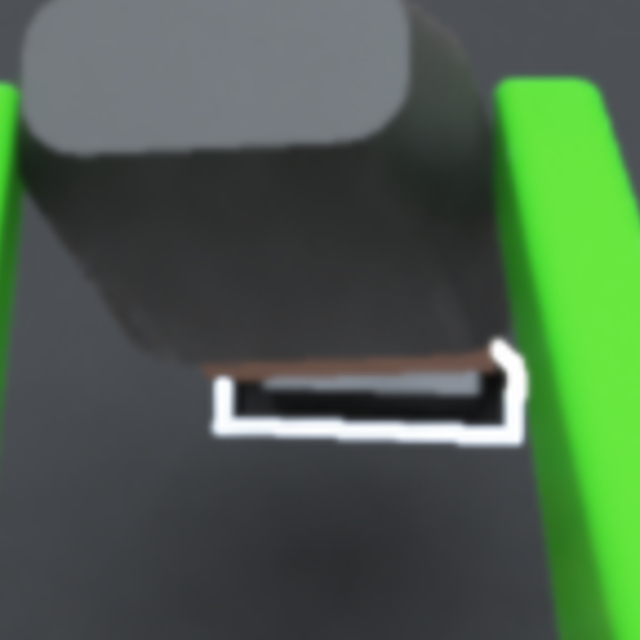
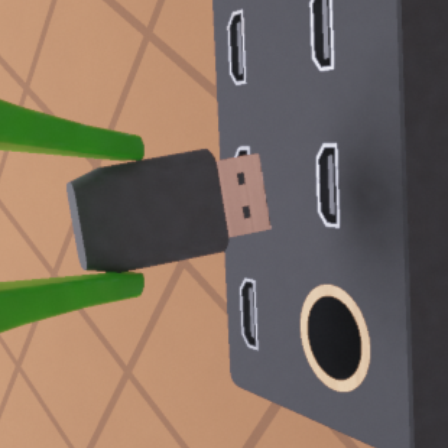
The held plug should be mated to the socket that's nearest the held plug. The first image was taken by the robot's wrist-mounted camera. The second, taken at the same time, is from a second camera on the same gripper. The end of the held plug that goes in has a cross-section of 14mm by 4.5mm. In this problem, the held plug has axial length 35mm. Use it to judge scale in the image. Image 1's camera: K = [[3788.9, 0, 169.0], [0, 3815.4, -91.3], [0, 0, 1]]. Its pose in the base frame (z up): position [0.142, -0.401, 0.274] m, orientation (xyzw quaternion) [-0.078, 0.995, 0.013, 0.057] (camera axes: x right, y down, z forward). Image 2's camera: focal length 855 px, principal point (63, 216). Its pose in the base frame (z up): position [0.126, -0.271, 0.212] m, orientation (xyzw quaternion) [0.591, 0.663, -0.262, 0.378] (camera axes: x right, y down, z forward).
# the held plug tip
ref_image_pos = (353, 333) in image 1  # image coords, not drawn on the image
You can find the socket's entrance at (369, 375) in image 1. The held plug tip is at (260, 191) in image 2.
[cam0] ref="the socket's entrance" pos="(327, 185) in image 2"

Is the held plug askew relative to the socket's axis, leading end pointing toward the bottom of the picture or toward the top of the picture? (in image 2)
up

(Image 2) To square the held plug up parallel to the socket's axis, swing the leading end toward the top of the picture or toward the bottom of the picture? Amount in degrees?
5 degrees down

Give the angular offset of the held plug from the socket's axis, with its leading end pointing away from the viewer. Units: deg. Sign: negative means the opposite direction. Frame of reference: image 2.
-10

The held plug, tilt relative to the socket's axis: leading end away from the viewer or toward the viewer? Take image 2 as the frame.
toward

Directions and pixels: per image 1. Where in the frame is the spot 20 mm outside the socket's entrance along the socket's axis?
(345, 321)

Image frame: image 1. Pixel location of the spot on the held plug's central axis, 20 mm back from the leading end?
(280, 192)

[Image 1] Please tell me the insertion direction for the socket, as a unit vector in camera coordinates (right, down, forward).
[0.11, 0.24, 0.96]

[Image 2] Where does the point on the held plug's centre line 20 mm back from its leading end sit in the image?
(157, 210)

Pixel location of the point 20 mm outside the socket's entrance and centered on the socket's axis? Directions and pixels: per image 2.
(237, 193)

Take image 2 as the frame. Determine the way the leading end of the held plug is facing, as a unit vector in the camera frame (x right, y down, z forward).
[0.97, -0.18, 0.17]

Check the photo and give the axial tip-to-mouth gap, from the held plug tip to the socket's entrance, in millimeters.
15

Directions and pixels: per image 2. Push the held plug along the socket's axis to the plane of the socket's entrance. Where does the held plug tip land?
(327, 185)

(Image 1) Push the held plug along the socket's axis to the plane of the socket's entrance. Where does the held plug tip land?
(370, 372)

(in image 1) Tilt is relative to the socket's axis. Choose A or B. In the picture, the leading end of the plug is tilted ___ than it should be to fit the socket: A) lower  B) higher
A

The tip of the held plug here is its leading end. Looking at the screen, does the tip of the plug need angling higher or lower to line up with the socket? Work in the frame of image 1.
Higher

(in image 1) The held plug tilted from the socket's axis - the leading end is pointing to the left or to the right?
right

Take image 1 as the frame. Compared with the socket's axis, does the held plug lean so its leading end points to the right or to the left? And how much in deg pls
6 degrees right
